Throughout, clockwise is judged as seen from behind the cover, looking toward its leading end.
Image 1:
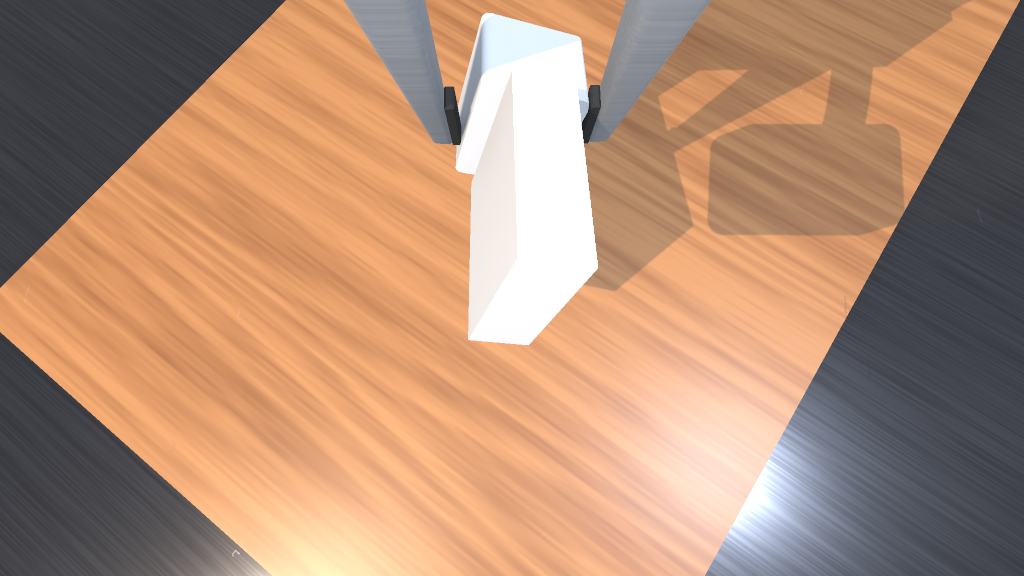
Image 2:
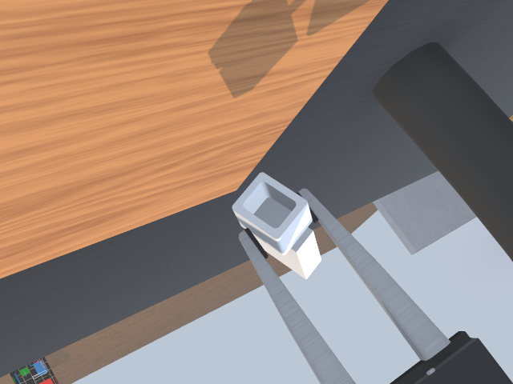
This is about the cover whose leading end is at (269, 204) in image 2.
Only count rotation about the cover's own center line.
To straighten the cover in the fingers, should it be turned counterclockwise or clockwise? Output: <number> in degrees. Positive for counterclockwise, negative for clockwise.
17

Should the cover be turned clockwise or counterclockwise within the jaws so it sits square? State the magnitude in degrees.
counterclockwise, 17 degrees

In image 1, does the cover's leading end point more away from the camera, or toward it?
away
